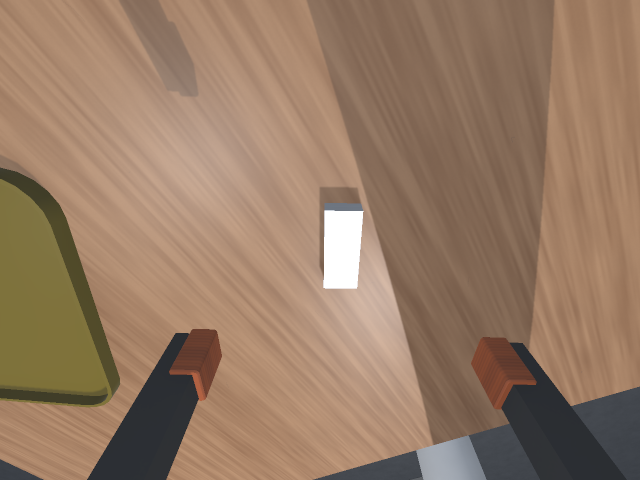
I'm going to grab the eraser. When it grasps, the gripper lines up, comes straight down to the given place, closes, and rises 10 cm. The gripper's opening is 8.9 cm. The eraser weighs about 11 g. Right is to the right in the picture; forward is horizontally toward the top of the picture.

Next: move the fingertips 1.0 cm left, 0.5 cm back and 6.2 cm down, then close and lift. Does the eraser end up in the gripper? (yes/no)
no
